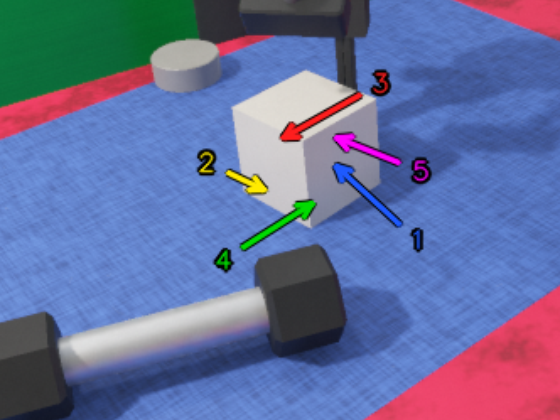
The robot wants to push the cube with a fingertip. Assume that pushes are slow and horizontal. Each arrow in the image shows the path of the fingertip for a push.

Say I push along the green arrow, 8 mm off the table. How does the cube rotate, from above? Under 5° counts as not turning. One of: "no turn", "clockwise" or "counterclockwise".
counterclockwise
